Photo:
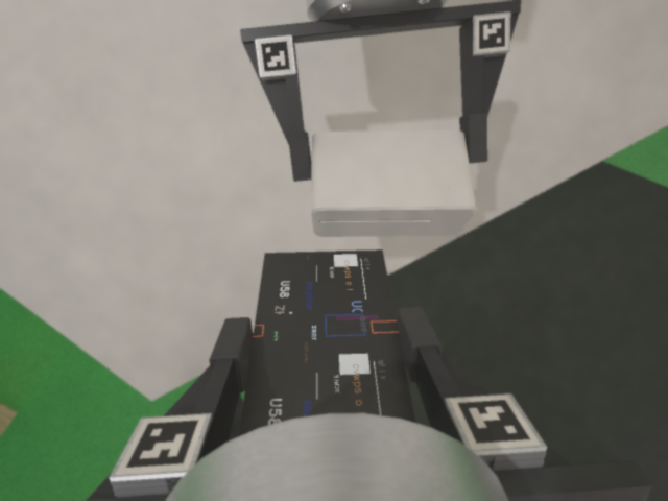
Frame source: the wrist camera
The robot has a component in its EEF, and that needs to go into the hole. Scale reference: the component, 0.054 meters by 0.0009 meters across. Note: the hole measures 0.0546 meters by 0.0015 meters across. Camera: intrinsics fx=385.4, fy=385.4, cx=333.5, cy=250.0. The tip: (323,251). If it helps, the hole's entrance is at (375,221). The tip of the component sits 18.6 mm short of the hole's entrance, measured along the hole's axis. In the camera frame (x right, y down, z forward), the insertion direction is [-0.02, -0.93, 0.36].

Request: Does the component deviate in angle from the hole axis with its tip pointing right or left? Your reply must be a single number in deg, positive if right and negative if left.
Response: -3
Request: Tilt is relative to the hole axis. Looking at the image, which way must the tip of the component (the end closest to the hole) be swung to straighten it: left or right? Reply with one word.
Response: right
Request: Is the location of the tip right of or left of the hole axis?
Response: left
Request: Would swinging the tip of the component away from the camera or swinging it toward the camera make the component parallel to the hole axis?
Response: toward
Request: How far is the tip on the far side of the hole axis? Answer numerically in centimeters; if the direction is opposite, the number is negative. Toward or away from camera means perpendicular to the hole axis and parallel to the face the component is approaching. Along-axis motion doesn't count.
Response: -0.89
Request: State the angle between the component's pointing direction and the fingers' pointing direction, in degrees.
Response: 21
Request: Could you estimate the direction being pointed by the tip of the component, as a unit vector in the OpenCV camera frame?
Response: [-0.04, -0.67, 0.74]
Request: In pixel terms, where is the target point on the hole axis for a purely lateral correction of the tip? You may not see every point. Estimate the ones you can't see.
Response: (377,256)
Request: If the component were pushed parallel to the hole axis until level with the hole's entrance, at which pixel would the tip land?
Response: (323,215)
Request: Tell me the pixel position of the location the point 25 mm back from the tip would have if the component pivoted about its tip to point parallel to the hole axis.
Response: (324,305)
